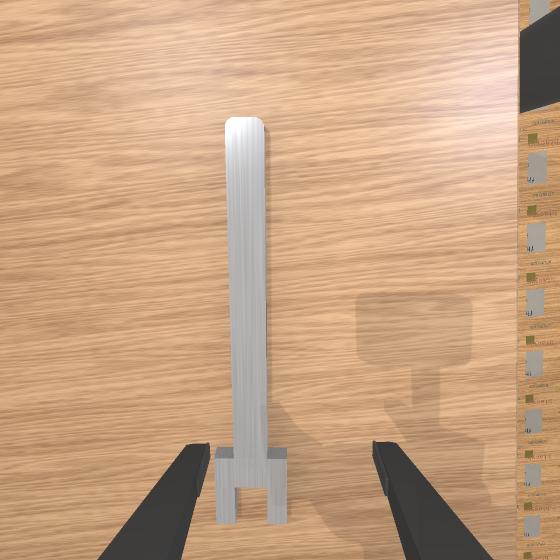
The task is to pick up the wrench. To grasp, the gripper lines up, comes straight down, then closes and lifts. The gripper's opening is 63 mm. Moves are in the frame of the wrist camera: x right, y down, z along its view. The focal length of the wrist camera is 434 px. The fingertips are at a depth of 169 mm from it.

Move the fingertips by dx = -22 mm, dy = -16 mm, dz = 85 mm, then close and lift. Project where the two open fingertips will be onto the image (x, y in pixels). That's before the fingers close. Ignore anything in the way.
[196, 365] and [304, 363]

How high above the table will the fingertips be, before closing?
21 mm

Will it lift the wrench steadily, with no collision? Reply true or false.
false
